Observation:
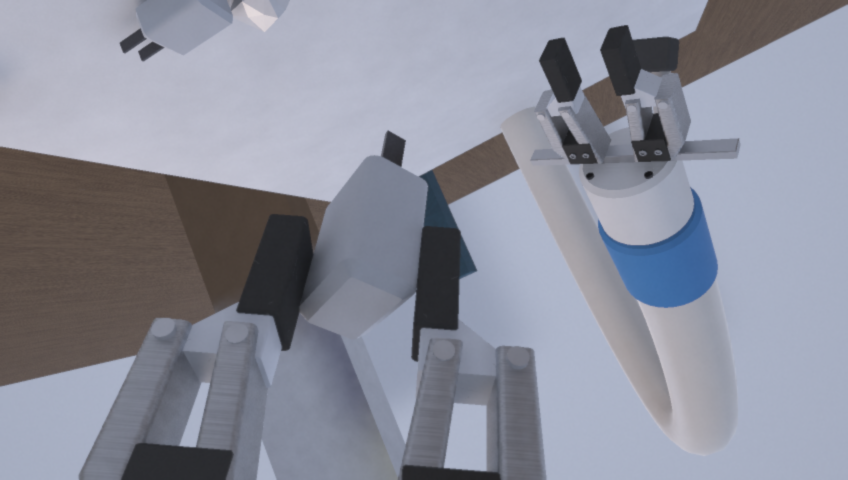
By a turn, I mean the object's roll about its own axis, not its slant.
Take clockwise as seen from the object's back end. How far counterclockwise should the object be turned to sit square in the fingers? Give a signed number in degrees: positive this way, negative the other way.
31

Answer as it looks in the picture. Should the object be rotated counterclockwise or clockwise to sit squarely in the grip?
Counterclockwise
